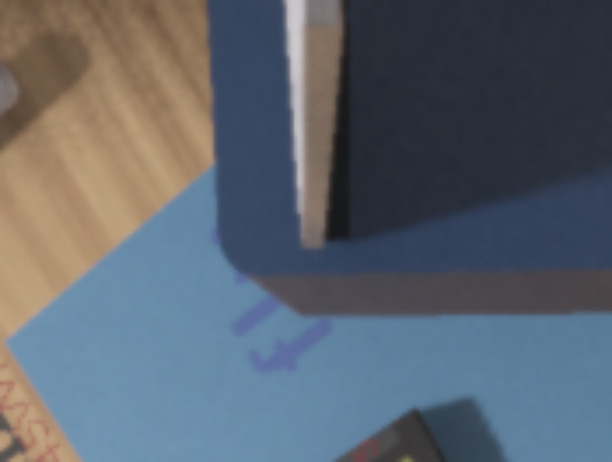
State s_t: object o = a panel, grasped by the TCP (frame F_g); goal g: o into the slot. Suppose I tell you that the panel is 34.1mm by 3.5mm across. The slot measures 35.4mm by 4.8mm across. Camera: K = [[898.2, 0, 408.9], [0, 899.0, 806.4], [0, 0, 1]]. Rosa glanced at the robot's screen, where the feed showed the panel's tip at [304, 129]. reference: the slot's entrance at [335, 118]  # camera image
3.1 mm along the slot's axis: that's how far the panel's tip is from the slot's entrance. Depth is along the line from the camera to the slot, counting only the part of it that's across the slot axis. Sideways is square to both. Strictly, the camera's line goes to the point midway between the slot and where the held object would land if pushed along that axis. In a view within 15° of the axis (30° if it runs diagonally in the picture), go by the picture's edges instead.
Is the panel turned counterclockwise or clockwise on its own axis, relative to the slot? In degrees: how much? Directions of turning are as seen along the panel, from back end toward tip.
counterclockwise, 3 degrees
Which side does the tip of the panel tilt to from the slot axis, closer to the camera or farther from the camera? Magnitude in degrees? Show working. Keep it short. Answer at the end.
Tip at [304, 129]
30 mm back along its center line: [305, 46]
If it were straight, that would be at [246, 41]
The difference has a component of 41.6 px closer to the camera
At about 8.45 px/mm, that's 41.6 / 8.45 = 4.9 mm
Its back end leans asin(4.9 / 30) = 9° that way, so its tip points farther from the camera
=> farther, 9 degrees
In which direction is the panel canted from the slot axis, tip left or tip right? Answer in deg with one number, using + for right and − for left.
-12
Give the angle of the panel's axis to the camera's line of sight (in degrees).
17 degrees
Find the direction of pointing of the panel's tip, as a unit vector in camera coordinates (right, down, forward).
[-0.11, -0.34, 0.93]
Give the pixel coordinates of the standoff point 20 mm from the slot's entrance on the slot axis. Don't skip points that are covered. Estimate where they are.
[304, 63]
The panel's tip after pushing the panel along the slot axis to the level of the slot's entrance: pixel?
[309, 136]
